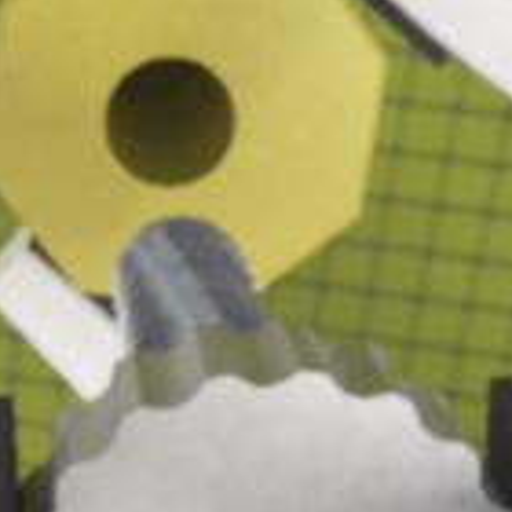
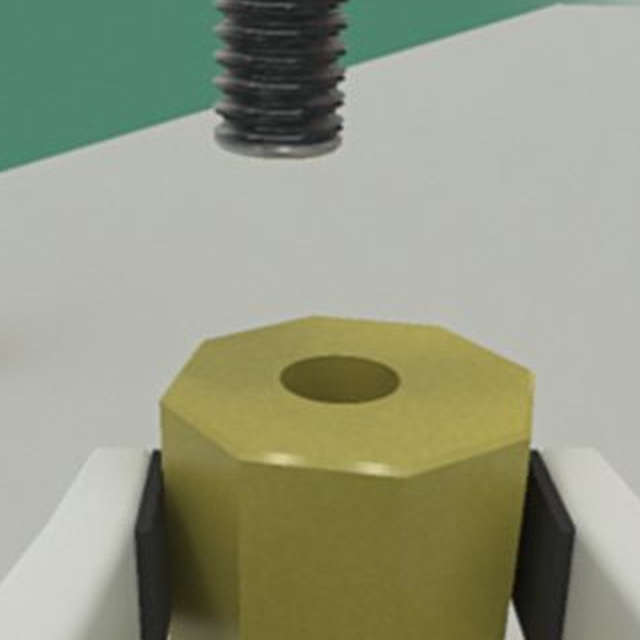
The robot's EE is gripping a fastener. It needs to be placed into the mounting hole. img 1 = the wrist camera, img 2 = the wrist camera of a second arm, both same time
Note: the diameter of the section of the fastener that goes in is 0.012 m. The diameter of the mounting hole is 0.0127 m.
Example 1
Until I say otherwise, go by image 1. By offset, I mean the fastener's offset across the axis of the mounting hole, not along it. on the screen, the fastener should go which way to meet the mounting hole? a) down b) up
b

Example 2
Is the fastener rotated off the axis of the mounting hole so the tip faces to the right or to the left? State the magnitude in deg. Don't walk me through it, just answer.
Left, 1°
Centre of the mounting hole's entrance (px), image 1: (170, 122)
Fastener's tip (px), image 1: (180, 279)
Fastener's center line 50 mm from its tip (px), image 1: (232, 474)
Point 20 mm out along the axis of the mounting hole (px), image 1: (181, 167)
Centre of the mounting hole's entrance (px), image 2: (339, 378)
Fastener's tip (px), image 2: (278, 144)
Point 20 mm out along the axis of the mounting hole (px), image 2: (347, 186)
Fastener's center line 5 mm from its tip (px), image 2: (279, 86)
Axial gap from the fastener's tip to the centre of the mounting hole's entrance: 25.1 mm
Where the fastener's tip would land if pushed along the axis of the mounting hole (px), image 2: (275, 399)
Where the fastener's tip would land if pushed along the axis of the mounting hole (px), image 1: (166, 210)

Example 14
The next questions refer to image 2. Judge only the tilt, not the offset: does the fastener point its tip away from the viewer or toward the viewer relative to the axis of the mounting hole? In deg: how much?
0°

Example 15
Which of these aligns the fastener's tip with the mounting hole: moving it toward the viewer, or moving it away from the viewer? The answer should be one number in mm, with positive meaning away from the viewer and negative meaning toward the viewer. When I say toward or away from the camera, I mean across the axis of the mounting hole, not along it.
5.6

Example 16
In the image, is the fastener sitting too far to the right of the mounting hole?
No
